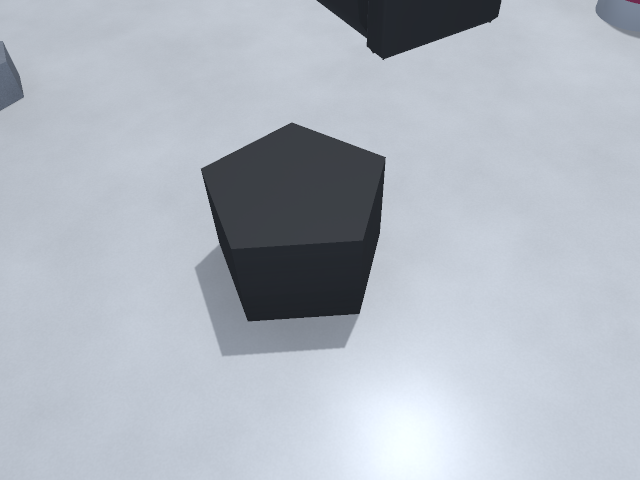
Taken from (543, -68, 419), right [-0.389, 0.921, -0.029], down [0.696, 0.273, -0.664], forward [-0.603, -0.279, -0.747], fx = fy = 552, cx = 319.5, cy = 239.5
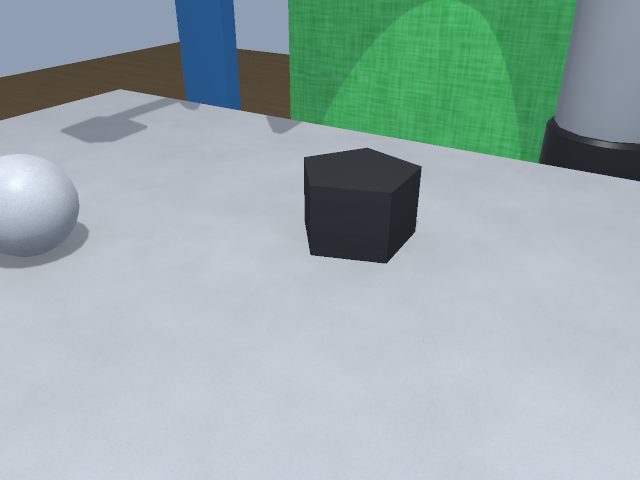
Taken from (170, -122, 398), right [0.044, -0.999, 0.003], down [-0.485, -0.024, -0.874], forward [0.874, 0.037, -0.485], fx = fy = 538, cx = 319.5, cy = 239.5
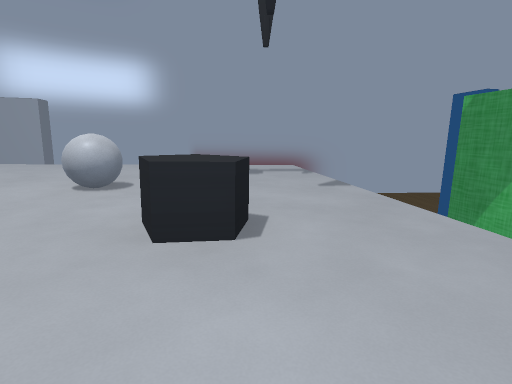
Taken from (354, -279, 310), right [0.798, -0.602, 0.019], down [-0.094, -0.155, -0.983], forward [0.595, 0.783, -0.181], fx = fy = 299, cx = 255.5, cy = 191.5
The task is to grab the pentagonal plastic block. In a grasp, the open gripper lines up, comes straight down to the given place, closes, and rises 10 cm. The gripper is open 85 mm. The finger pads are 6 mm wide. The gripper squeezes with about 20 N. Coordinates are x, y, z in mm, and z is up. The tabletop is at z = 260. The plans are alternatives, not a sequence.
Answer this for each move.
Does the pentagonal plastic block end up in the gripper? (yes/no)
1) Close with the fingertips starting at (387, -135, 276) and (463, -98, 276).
yes
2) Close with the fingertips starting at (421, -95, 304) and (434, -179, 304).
no
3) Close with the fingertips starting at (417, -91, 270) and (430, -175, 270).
yes
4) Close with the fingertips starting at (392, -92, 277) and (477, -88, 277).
no
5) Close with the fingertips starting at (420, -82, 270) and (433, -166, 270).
yes
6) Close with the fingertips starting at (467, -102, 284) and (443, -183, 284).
no
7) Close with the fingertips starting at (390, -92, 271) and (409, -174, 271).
no
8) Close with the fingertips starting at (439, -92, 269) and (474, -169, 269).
no
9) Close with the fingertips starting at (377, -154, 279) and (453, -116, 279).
yes
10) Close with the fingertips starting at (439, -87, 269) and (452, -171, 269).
yes
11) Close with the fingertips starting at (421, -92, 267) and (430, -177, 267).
yes
